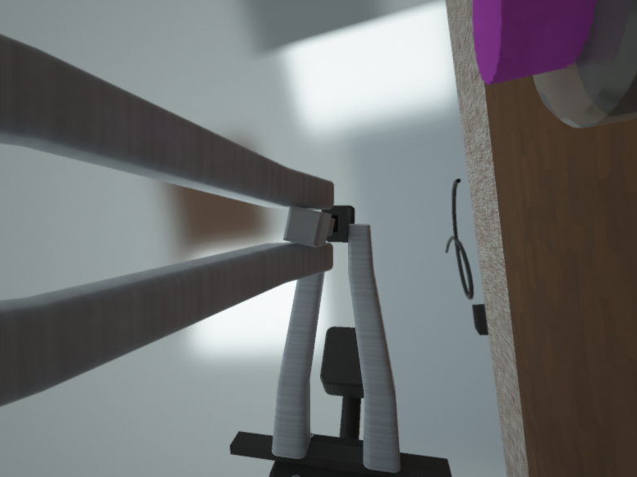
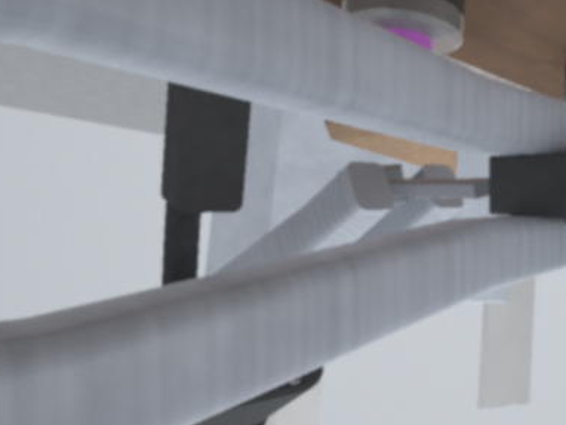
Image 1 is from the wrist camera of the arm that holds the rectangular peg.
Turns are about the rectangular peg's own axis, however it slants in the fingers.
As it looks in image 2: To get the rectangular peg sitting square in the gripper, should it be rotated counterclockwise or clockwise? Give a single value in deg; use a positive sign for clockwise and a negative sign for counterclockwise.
11.3
